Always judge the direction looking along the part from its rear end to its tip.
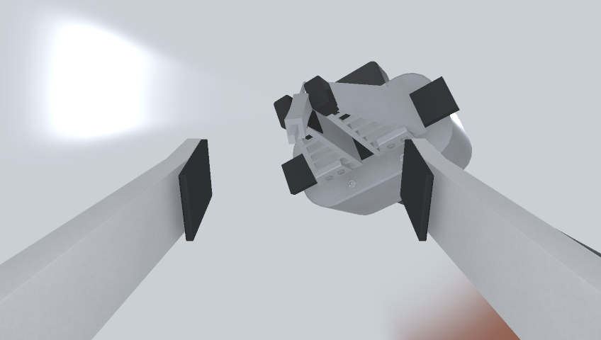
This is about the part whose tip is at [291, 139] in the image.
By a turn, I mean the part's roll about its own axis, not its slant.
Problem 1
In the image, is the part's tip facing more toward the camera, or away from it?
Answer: Toward
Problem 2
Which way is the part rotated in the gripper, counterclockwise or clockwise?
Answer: Counterclockwise
